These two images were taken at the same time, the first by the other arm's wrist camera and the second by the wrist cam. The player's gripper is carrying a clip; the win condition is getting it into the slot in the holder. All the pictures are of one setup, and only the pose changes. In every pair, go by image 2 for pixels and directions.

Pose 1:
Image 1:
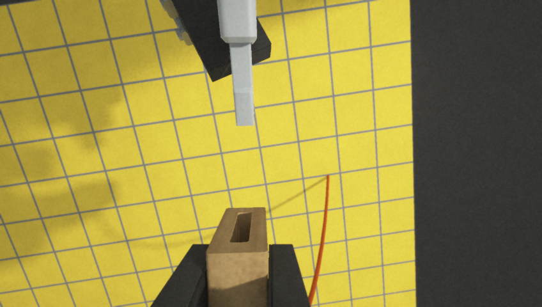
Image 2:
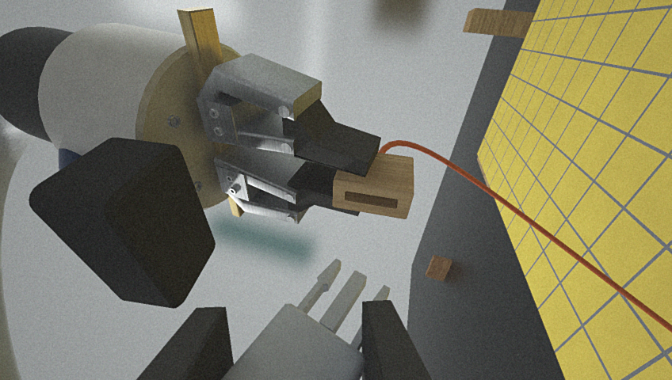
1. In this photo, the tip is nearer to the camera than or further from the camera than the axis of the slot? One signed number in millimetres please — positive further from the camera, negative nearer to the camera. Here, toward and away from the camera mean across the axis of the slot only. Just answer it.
1.7

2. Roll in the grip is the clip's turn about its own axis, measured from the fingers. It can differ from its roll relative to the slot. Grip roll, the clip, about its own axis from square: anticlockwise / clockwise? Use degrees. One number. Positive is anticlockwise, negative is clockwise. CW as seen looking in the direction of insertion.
-1

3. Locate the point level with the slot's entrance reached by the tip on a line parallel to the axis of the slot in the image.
(372, 203)

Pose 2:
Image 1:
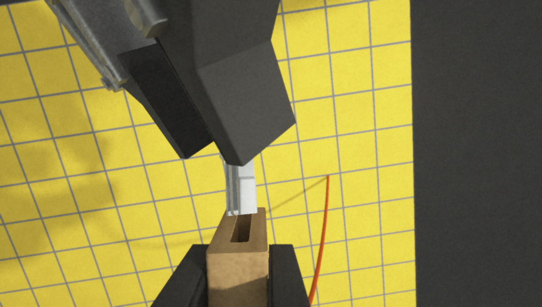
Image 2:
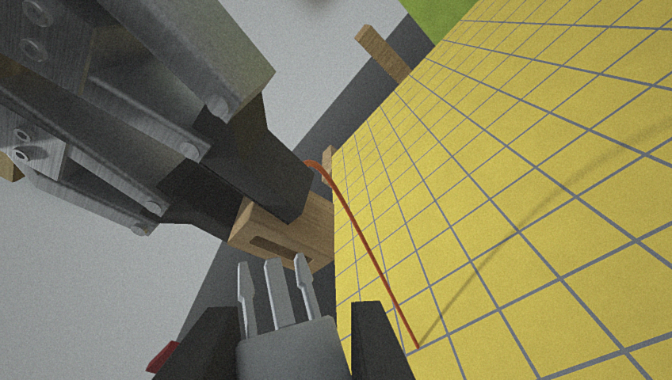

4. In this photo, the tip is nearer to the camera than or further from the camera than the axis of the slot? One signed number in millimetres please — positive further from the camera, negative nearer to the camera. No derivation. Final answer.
-1.6

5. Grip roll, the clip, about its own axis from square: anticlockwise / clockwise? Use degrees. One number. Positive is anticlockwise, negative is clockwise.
-21

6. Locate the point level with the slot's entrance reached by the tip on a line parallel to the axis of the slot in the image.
(274, 247)

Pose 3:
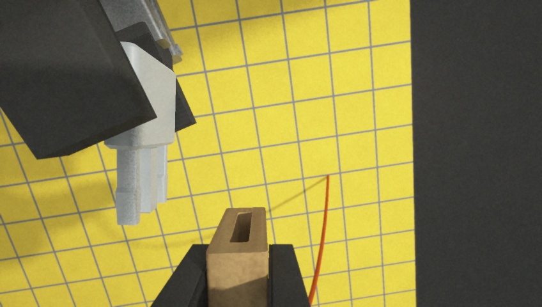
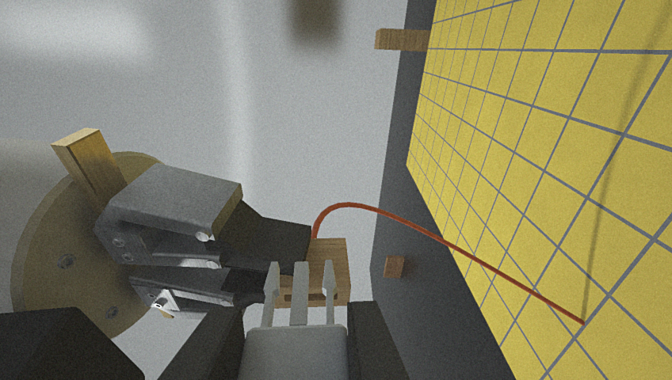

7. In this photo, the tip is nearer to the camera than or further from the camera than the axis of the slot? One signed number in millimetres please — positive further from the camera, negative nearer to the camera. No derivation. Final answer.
-27.5

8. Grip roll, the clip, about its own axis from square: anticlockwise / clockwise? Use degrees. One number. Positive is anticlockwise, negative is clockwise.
0

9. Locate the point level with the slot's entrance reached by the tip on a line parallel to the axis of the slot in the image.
(303, 250)

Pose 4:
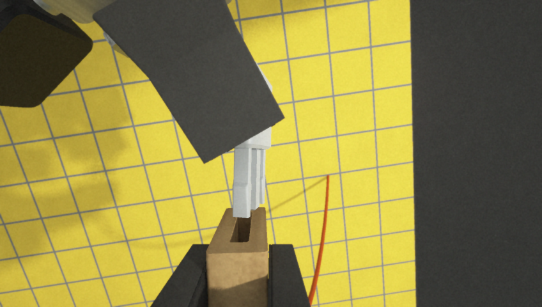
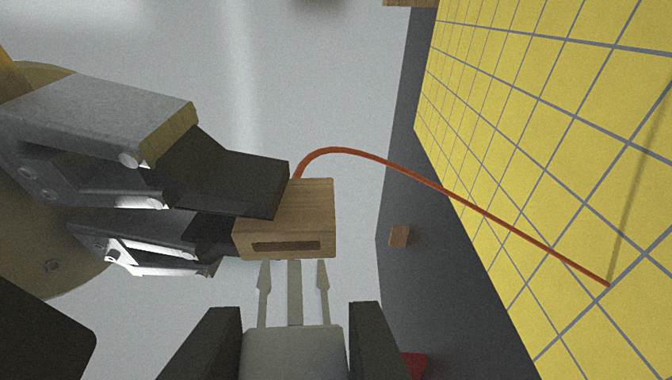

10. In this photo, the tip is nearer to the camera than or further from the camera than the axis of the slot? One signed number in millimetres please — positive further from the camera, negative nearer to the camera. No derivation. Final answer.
2.0

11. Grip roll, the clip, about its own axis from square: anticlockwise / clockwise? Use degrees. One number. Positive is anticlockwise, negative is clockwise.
-15

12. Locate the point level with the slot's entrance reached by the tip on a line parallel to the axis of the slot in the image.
(294, 250)

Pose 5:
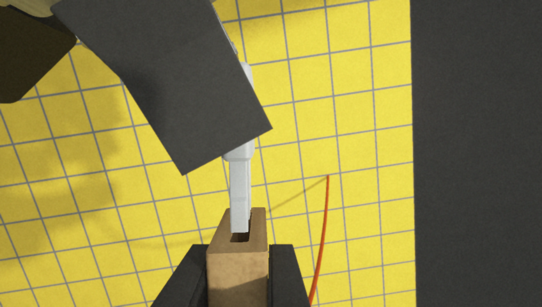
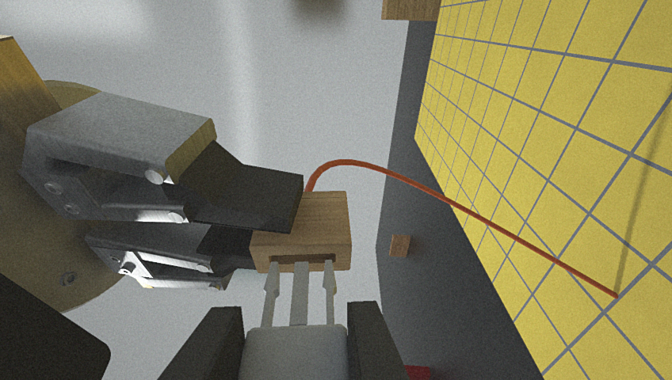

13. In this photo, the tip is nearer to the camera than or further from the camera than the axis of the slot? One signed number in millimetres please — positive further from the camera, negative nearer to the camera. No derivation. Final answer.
0.0

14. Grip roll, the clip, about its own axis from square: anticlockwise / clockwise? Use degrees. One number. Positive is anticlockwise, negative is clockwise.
0

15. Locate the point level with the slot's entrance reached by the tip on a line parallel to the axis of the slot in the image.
(302, 259)

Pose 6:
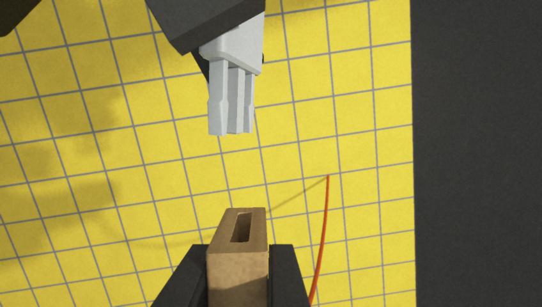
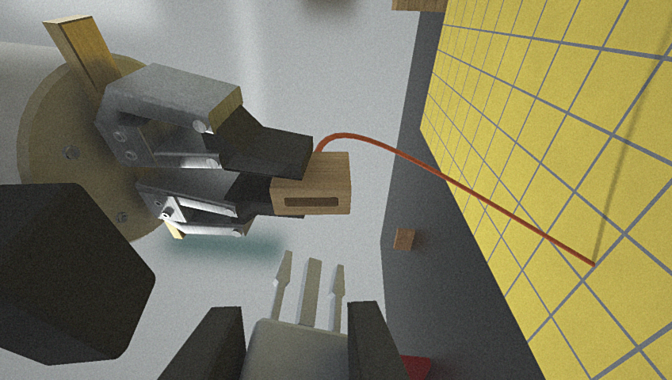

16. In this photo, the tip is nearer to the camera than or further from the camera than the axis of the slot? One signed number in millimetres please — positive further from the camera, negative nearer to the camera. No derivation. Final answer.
-2.7

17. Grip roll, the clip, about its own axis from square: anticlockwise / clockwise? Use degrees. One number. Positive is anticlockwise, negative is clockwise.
-22

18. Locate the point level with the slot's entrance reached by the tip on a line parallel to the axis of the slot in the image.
(317, 197)
